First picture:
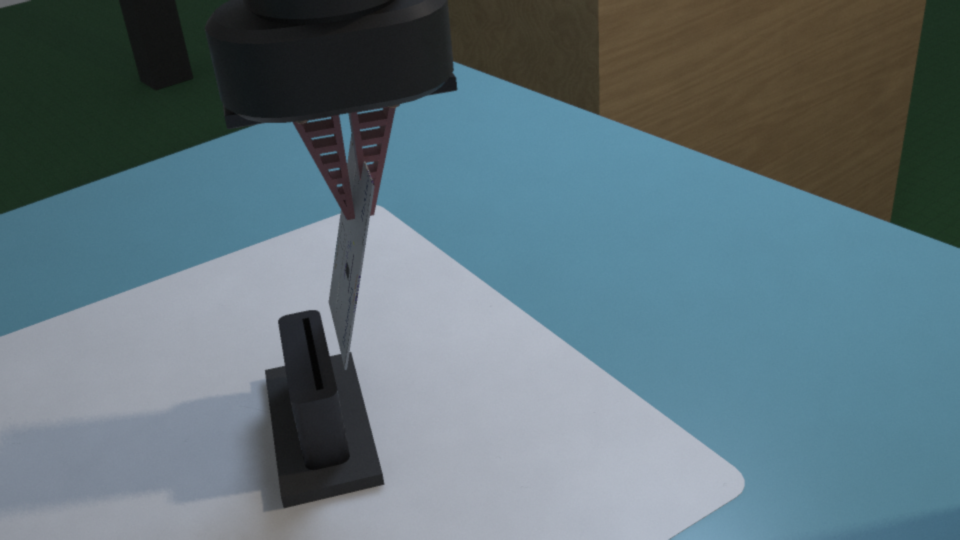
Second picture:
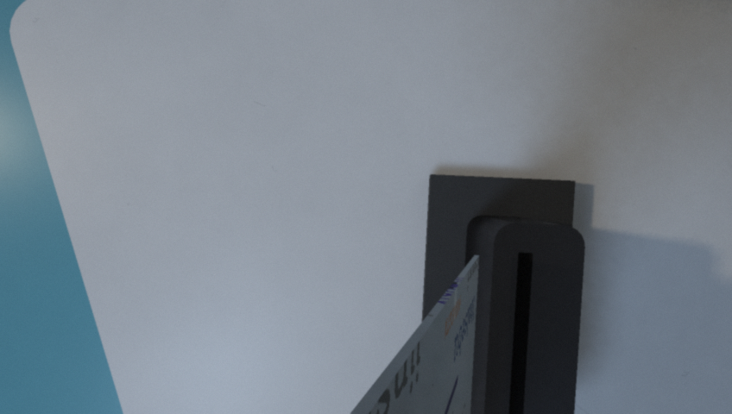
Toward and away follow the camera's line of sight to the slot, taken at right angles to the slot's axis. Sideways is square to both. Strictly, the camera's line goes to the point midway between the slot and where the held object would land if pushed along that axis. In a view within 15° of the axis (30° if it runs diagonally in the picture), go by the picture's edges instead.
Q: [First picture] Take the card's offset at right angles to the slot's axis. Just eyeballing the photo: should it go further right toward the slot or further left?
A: It should go further left.

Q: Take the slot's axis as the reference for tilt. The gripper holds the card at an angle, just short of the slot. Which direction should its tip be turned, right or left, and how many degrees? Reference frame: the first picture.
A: Right, 15 degrees

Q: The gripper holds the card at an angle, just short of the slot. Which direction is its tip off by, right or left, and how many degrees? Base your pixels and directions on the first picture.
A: Left, 15 degrees
